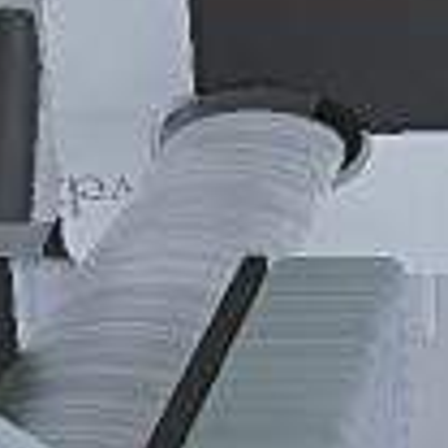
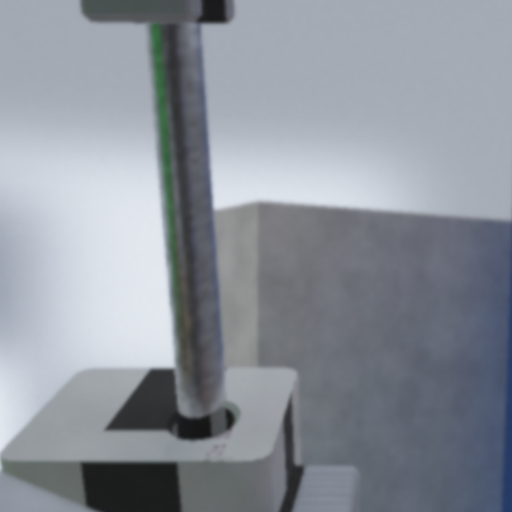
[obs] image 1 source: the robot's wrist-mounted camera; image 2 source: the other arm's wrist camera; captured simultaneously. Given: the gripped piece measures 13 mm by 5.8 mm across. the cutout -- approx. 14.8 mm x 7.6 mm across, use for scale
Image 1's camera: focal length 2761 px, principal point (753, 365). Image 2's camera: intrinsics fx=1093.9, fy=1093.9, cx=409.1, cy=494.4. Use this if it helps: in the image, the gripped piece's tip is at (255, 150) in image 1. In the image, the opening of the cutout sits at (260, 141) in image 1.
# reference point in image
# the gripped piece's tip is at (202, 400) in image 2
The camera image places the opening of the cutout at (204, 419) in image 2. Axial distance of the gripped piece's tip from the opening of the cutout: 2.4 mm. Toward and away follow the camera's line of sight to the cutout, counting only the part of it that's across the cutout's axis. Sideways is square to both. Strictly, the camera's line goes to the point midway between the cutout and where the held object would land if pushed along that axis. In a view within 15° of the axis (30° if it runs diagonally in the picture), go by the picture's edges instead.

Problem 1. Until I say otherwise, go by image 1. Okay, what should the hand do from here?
It's lined up and straight, so slide it straight in.
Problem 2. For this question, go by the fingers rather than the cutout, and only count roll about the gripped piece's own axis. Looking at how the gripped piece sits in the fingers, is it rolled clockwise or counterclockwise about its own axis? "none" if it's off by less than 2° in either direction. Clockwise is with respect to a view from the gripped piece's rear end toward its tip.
none
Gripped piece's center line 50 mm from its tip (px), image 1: (116, 393)
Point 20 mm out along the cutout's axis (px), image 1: (214, 221)
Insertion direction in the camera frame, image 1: [-0.02, -0.34, 0.94]
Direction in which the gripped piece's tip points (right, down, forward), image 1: [-0.02, -0.34, 0.94]
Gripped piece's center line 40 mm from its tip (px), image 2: (176, 65)
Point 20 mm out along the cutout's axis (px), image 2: (192, 263)
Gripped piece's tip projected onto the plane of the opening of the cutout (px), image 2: (204, 419)
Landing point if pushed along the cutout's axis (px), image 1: (260, 141)
